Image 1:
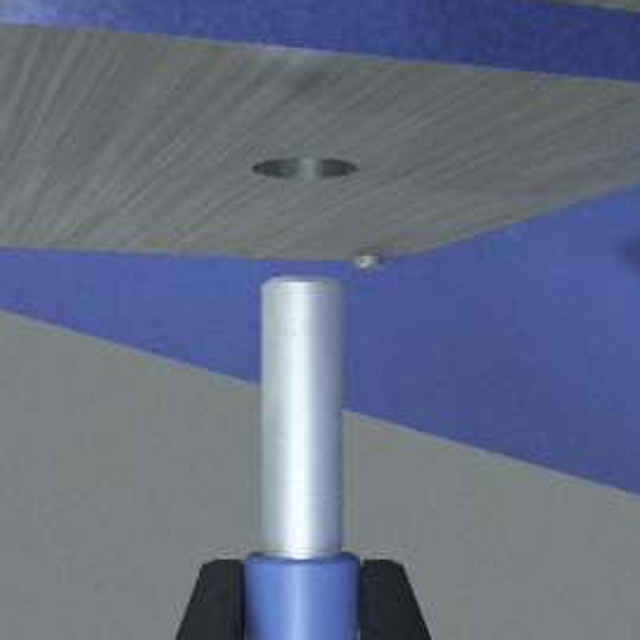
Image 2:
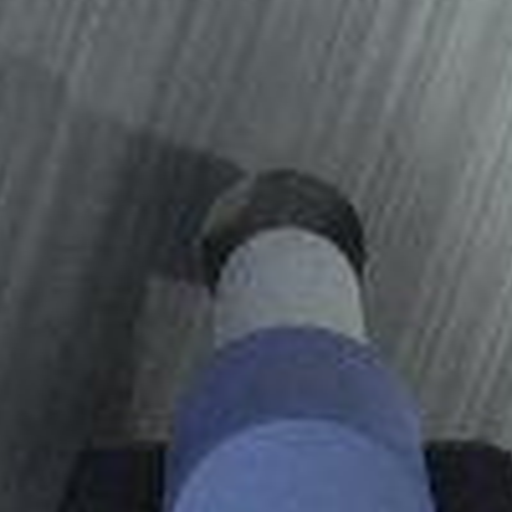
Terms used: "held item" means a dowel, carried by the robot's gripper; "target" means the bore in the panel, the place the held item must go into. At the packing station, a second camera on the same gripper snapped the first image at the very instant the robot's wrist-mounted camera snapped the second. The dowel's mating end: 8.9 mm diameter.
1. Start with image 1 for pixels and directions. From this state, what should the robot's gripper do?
It's lined up and straight, so guide it straight in.
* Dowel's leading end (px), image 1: (302, 279)
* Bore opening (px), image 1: (304, 168)
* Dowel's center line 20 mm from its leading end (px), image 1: (302, 462)
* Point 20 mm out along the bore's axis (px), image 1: (304, 355)
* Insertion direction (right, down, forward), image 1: [0.00, -0.99, -0.10]
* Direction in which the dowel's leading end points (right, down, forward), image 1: [0.00, -0.99, -0.10]
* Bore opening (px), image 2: (281, 252)
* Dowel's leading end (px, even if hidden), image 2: (287, 294)
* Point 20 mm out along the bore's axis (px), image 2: (285, 331)
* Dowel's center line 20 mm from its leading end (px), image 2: (291, 385)
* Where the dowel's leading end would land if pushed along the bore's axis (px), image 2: (285, 250)
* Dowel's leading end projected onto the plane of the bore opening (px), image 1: (302, 169)
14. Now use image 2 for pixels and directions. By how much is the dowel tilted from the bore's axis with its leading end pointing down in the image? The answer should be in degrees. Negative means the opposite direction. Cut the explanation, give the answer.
0
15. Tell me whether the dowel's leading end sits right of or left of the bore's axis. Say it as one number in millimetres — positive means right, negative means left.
0
